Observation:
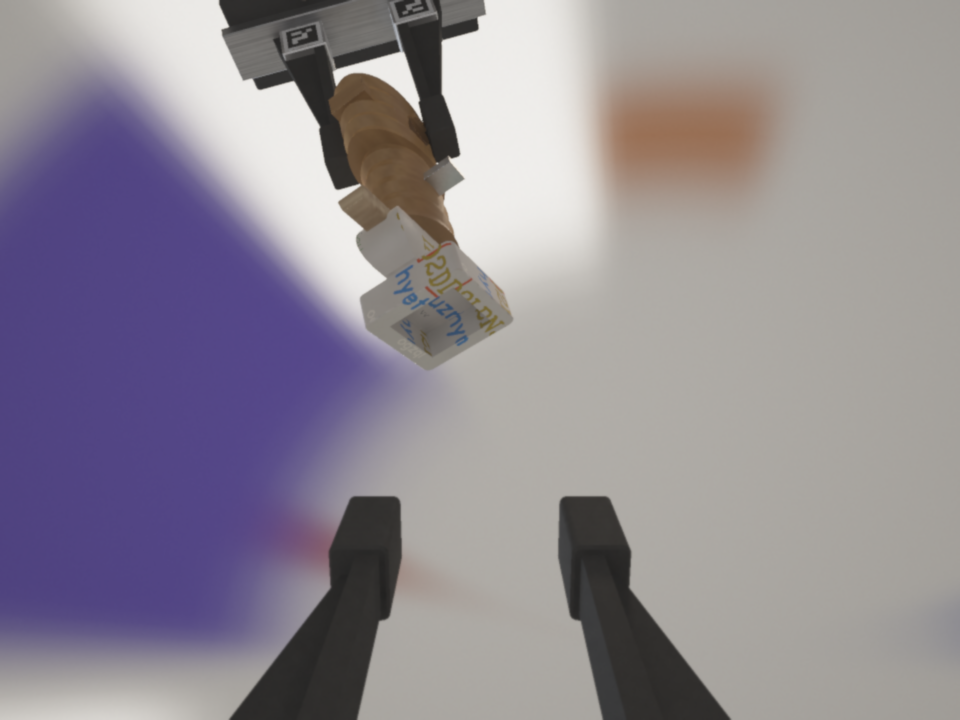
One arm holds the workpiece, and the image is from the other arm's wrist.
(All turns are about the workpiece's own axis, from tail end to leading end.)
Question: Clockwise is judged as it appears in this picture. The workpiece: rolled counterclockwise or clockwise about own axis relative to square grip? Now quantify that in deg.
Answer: 23 degrees counterclockwise
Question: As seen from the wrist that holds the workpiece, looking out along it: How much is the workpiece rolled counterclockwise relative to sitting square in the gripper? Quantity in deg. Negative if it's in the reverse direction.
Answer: -23
